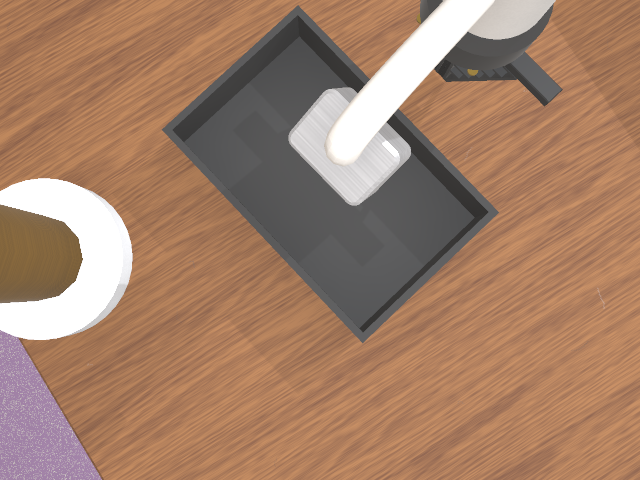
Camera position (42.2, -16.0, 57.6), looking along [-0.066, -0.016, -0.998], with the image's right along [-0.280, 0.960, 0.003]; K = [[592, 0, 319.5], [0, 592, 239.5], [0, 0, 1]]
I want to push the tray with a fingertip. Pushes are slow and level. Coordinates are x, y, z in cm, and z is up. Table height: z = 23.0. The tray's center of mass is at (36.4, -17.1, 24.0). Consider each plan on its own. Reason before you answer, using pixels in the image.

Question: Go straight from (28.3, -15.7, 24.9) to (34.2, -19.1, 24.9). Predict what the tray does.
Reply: Center of mass: (329, 177)
Path: (392, 45) to (304, 126)
Looking along the push, its line passes 2.9 cm right of the center of mass.
Pushing on the right turns it counterclockwise.
Answer: It slides, and turns counterclockwise by about 15° (seen from above).

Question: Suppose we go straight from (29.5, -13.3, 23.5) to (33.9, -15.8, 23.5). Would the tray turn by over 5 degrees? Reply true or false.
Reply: Center of mass: (329, 177)
Path: (423, 86) to (360, 144)
Looking along the push, its line passes 0.2 cm right of the center of mass.
That leaves almost no lever to turn it.
Answer: false
